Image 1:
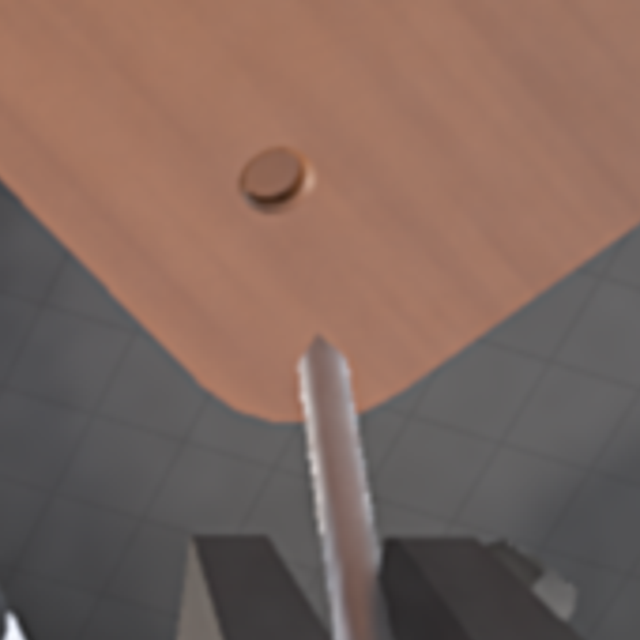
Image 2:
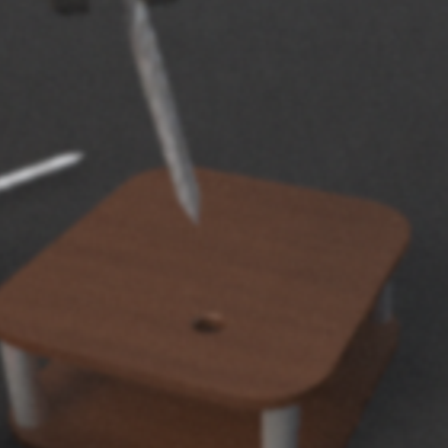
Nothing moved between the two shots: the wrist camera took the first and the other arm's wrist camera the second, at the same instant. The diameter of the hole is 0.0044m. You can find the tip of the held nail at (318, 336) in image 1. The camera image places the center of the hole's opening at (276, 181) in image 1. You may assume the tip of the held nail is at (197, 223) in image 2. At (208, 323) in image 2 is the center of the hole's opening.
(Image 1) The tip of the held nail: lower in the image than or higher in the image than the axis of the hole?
Lower

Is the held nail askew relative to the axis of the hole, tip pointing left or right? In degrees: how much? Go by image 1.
Right, 13°

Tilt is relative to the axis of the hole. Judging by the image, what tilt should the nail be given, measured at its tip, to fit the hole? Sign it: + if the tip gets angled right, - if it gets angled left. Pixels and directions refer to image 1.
-13°

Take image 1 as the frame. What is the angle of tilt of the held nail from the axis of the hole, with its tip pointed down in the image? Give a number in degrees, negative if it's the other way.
0

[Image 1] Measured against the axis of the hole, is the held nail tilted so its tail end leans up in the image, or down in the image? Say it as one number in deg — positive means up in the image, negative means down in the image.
0
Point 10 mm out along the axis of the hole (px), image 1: (318, 241)
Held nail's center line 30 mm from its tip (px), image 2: (131, 2)
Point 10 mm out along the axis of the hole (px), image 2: (206, 264)
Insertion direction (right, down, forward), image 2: [-0.02, 0.81, 0.59]
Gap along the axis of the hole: 18 mm
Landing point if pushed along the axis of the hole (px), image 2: (202, 336)
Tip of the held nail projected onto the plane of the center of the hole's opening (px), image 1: (242, 216)
